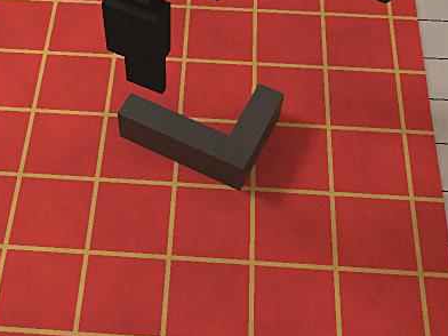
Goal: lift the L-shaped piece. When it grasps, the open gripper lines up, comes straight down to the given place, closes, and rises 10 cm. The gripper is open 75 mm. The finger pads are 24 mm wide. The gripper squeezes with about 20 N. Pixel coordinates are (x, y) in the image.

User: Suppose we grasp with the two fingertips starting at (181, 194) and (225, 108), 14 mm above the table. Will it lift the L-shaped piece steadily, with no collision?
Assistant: Yes
